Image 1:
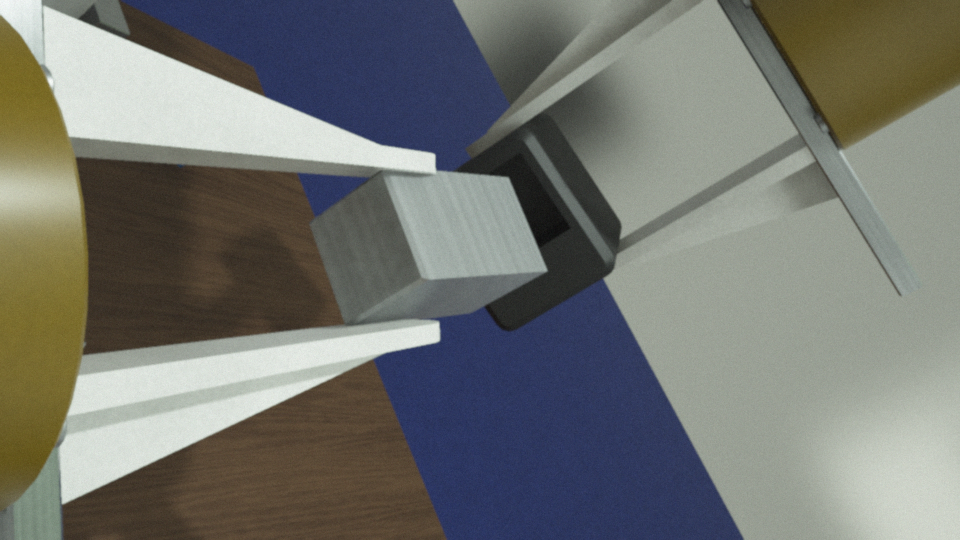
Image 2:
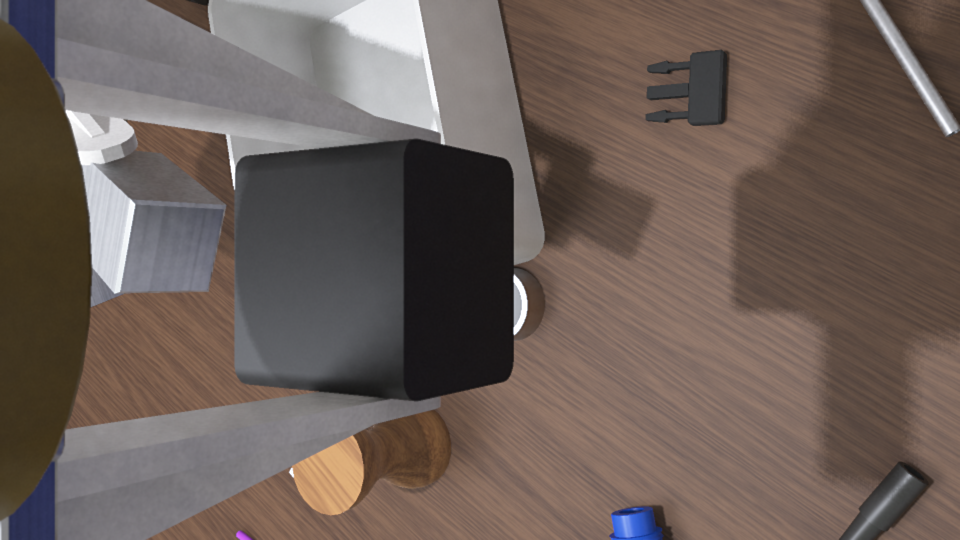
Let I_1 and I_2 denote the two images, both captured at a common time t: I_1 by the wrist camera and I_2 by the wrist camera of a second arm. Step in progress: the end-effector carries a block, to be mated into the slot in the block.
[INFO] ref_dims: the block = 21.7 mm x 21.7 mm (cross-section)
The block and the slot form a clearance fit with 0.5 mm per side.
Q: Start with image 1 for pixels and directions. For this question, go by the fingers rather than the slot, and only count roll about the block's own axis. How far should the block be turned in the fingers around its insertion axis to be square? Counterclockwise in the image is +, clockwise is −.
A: -25°
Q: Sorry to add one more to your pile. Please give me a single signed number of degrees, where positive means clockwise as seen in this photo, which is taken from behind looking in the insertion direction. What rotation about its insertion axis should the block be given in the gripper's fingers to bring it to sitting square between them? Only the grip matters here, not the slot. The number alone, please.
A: 25
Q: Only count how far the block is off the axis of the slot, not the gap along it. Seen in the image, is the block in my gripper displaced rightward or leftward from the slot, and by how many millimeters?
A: Rightward, 1.9 mm
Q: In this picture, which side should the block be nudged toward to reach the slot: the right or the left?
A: It should be nudged toward the left.
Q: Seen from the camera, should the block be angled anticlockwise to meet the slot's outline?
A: Yes
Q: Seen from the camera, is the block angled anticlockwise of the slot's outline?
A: No
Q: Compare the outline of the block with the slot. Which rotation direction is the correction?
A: Counterclockwise
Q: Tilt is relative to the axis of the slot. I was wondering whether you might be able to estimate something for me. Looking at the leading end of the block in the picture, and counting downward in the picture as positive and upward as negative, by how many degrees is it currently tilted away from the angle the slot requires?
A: +11°
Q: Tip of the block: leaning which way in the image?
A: Right
